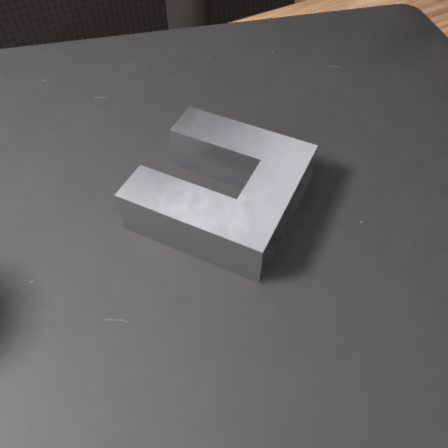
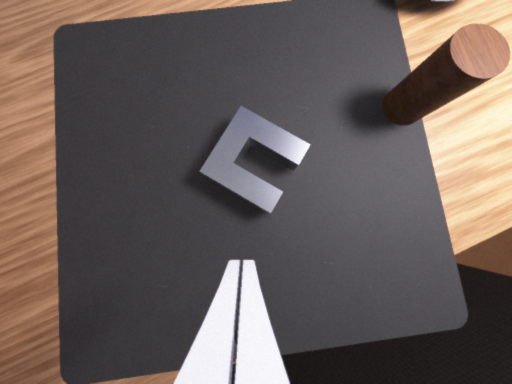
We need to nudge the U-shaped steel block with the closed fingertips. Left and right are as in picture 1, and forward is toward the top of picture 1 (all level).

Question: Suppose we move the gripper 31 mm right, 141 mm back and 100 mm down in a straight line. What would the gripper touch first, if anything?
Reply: Nothing
